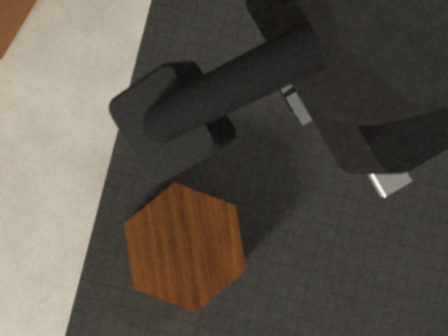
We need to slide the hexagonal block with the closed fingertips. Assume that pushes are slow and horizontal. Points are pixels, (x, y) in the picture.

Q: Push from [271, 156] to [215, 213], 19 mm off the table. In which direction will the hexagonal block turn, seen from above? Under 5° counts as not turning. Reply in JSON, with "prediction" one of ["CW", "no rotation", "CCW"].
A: {"prediction": "no rotation"}
